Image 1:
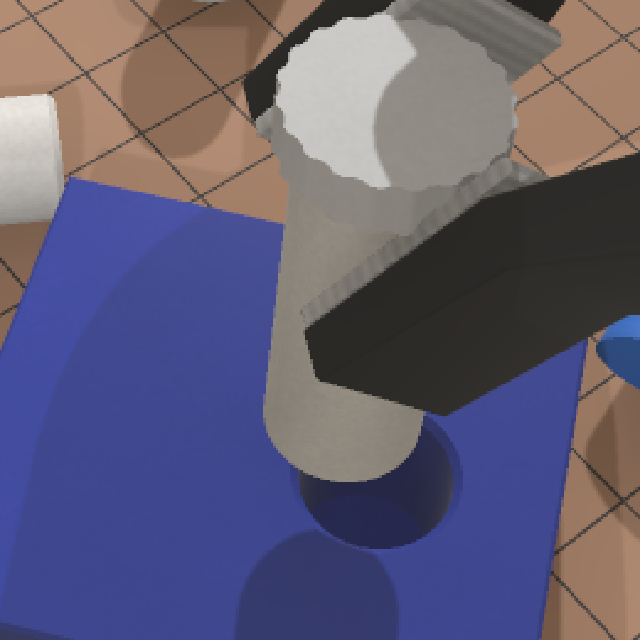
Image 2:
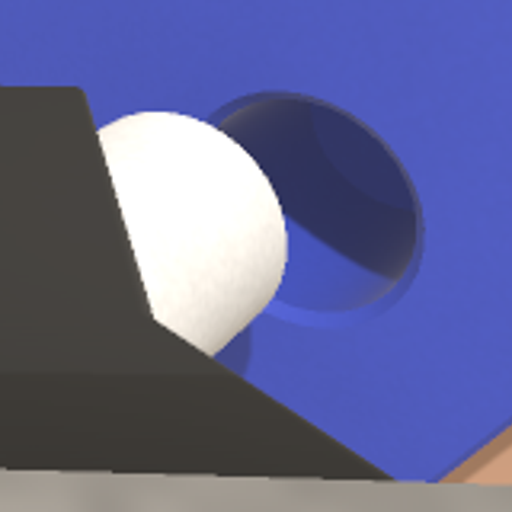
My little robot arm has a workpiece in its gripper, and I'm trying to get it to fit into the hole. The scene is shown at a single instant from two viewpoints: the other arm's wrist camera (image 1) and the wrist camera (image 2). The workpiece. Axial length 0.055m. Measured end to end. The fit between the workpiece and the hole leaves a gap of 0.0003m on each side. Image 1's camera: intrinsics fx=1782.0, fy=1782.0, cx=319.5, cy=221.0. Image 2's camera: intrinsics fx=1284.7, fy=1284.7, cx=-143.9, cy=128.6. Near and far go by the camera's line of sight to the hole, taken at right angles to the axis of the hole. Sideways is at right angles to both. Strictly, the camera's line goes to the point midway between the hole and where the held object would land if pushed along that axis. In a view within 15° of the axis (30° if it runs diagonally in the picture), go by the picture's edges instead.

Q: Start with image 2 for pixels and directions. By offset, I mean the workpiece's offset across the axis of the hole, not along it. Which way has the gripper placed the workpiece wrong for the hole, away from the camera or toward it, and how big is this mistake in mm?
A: Away from the camera, 1.0 mm.

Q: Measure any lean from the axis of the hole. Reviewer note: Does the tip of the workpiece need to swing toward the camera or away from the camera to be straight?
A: The tip needs to swing 4° toward the camera.

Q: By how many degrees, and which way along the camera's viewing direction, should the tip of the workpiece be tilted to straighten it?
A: 4° toward the camera
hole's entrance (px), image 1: (376, 473)
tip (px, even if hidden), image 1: (341, 419)
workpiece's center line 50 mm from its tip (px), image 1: (391, 131)
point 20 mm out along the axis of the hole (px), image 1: (392, 390)
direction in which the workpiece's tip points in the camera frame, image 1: [-0.09, 0.64, 0.76]
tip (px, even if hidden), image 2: (177, 221)
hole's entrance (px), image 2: (294, 212)
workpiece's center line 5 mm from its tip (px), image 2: (147, 243)
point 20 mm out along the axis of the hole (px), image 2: (172, 313)
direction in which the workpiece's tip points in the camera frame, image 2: [0.64, -0.29, 0.71]
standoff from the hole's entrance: 11.3 mm
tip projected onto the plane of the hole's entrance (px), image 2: (245, 170)
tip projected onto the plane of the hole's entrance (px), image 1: (335, 465)
